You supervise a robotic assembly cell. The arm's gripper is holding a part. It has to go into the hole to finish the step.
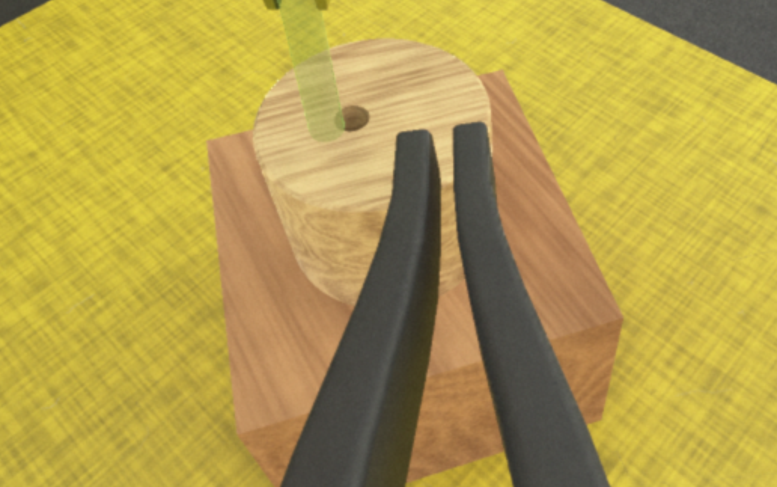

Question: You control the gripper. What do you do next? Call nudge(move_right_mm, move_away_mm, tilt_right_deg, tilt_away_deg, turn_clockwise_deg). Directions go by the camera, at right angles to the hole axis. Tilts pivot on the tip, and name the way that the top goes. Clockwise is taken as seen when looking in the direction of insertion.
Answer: nudge(6.3, 8.8, -2, -7, 0)
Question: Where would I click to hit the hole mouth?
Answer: (351, 118)
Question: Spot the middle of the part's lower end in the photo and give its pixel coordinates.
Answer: (327, 131)
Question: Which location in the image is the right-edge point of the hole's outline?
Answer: (369, 114)
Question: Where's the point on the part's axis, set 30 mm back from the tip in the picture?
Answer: (302, 19)
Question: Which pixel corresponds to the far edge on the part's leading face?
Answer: (325, 122)
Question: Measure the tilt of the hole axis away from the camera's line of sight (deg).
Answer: 45°
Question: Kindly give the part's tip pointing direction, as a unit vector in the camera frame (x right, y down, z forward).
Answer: [0.04, 0.74, 0.67]
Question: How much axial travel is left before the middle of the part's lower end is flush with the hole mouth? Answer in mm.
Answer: 6.3 mm
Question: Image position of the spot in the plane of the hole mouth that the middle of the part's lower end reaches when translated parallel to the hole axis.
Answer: (332, 149)
